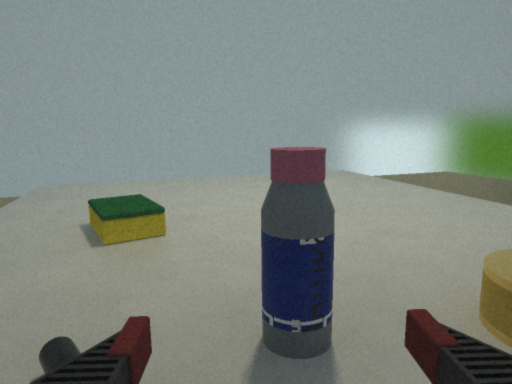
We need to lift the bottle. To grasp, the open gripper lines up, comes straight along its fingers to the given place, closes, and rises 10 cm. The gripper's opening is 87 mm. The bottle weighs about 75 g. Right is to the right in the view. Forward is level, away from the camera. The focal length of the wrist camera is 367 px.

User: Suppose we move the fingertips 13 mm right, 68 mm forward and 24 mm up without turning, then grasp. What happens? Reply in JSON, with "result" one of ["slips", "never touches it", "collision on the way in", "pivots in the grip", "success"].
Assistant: {"result": "success"}

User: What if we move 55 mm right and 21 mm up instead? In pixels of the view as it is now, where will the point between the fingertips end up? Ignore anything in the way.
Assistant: (444, 271)

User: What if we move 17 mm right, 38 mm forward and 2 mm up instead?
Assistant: (312, 279)

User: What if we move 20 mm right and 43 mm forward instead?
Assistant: (317, 278)

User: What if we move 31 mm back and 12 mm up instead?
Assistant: (286, 352)

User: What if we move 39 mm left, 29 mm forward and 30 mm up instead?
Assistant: (179, 225)

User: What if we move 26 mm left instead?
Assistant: (202, 332)
